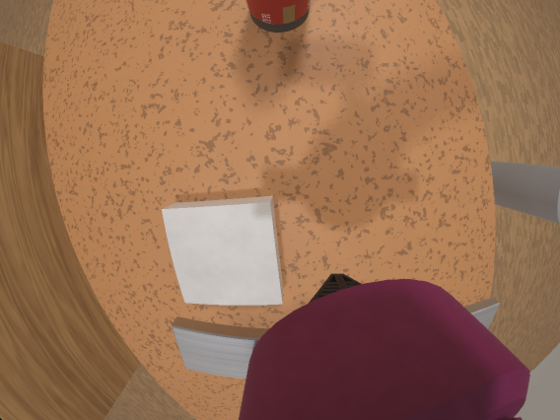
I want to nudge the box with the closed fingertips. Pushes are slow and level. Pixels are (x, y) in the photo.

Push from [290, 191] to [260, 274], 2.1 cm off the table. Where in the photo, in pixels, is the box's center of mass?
[224, 254]

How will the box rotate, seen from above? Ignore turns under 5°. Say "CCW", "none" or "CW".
CW
